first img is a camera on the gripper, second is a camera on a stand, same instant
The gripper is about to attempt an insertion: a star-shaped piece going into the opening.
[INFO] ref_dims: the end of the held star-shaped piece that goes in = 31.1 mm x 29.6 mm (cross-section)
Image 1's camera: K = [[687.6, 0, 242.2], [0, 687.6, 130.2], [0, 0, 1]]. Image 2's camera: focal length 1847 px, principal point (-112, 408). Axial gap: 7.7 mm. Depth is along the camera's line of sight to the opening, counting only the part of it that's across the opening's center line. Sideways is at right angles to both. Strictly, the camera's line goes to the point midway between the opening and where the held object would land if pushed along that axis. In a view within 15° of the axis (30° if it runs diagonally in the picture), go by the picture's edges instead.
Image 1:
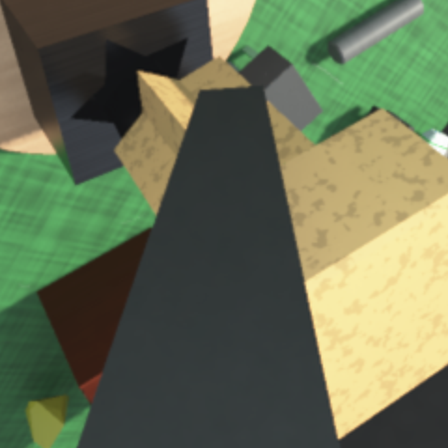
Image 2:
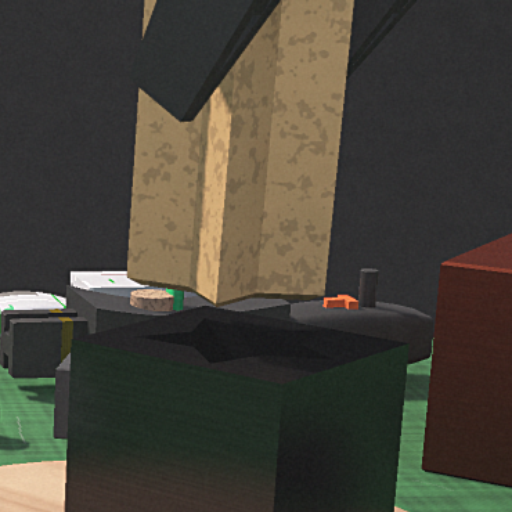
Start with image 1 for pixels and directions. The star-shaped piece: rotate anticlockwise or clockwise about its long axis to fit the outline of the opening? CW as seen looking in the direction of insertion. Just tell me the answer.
clockwise
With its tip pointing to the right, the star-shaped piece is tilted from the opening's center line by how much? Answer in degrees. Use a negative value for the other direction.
1
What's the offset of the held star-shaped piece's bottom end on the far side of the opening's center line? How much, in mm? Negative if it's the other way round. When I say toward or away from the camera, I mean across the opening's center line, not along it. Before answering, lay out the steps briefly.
Image 1: tip at (177, 113), opening at (139, 93)
Image 2: tip at (226, 286), opening at (240, 341)
Let g be the gap along the axis, d the offset away from image 1's camera, and s the offset to the right in image 1
s ≈ 3.3 mm
In image 1 it looks 8.9 mm out along the axis: 0.61 g + 0.79 d - 0.01 s = 8.9
In image 2 it looks 8.7 mm out along the axis: 0.97 g + 0.22 d + 0.02 s = 8.7
Solving: g = 7.7 mm, d = 5.4 mm
Final answer: 5.4
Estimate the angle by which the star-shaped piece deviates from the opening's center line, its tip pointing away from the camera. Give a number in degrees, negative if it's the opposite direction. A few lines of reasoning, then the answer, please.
Tip at (177, 113)
50 mm back along its center line: (292, 250)
If it were straight, that would be at (302, 251)
The difference has a component of 7.4 px nearer to the camera
At about 3.26 px/mm, that's 7.4 / 3.26 = 2.3 mm
Its back end leans asin(2.3 / 50) = 3° that way, so its tip points further from the camera
Final answer: 3
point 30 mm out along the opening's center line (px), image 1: (200, 163)
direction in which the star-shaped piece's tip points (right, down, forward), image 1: [-0.47, -0.49, 0.73]
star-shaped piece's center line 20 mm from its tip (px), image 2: (237, 163)
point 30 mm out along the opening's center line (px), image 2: (252, 152)
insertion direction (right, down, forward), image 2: [-0.01, 0.96, 0.27]
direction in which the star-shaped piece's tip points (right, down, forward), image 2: [-0.02, 0.95, 0.31]
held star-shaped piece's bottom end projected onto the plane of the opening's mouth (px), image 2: (223, 332)
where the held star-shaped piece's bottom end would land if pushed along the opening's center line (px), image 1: (162, 97)
